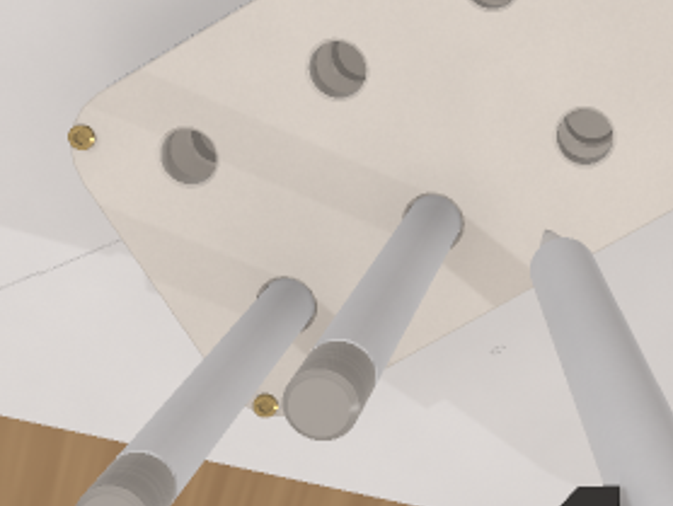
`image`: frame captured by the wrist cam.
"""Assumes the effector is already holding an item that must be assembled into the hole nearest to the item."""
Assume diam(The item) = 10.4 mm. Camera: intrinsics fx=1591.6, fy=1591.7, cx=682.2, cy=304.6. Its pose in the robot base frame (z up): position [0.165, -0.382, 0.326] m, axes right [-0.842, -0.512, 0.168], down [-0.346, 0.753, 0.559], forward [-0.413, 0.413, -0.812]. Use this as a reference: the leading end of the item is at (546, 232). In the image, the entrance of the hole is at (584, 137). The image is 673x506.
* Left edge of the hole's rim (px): (556, 137)
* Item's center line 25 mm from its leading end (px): (564, 273)
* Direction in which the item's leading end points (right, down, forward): [-0.19, -0.30, 0.93]
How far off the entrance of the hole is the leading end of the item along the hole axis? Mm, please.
Hard to tell from nearly end-on: probably 19 to 50 mm. A side view would help.
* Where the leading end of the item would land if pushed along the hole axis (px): (564, 179)
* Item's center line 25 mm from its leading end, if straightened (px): (533, 272)
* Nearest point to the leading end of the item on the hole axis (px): (570, 184)
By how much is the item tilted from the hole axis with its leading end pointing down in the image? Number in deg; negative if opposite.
-1
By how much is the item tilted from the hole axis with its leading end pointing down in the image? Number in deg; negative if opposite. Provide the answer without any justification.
-1
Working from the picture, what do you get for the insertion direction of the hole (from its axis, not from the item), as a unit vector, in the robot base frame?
[-0.29, 0.17, -0.94]
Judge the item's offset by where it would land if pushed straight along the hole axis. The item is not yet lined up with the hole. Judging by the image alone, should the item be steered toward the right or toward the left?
Toward the right
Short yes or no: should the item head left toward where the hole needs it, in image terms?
No
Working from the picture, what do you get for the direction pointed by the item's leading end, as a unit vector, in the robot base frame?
[-0.12, 0.26, -0.96]
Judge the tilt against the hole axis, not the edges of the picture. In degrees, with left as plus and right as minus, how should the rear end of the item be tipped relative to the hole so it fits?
+11°
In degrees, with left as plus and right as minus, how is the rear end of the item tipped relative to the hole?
-11°
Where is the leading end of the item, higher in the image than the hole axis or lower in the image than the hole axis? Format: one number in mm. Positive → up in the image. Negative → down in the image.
-8.3
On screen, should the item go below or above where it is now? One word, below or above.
above
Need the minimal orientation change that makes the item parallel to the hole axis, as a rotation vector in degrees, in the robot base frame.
[-4, 10, 3]
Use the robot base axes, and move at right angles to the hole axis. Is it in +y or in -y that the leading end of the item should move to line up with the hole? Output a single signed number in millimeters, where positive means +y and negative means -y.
-9.1
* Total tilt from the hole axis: 11°
